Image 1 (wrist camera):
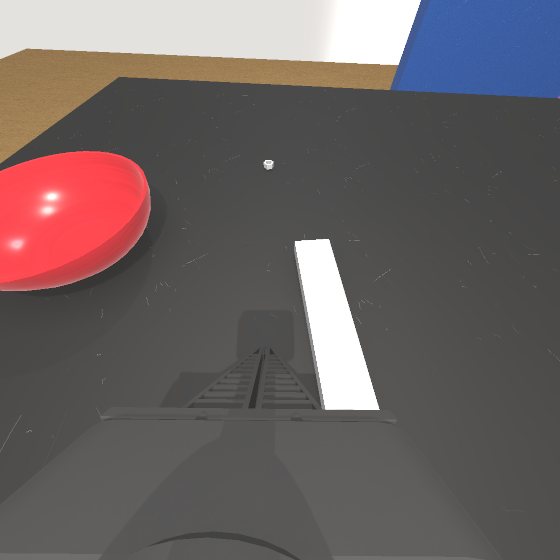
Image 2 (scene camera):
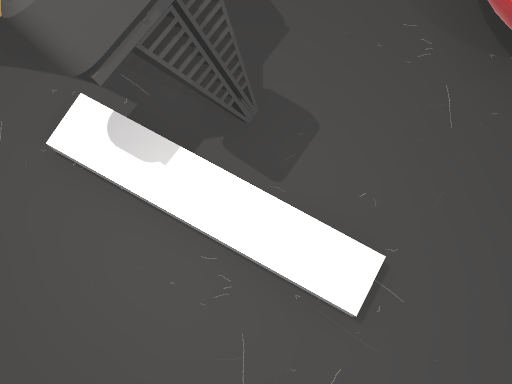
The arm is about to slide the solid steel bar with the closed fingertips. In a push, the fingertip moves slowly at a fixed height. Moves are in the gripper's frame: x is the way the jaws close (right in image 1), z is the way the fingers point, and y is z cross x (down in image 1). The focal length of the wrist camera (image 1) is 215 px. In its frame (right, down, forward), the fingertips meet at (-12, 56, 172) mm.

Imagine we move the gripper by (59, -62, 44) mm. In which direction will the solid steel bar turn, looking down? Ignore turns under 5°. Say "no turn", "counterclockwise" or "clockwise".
clockwise

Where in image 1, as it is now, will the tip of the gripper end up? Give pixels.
(328, 271)
